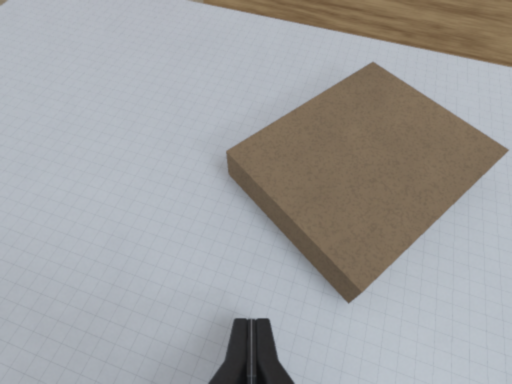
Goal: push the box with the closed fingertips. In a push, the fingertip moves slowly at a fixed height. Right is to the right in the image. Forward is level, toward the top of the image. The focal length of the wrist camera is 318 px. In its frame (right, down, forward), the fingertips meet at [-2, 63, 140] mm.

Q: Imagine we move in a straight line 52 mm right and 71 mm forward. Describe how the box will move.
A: It slides along with almost no turn.

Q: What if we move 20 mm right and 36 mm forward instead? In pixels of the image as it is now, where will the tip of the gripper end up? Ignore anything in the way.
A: [292, 258]
